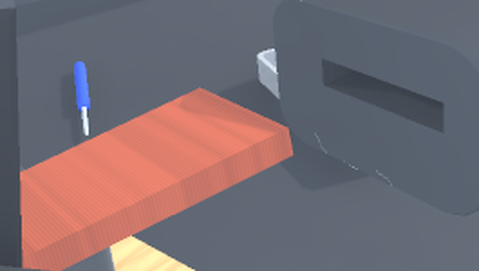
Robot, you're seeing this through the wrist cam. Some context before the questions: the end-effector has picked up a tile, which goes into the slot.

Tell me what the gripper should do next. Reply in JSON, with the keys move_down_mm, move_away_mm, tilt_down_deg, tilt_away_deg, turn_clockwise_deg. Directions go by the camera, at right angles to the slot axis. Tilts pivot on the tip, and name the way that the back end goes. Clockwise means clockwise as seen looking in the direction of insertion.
{"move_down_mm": 6.2, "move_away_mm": -8.9, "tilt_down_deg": 0, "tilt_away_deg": -4, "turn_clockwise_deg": 4}
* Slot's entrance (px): [378, 93]
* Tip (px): [244, 118]
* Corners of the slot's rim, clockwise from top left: [321, 58], [443, 102], [443, 133], [323, 85]
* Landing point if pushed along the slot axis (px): [331, 77]
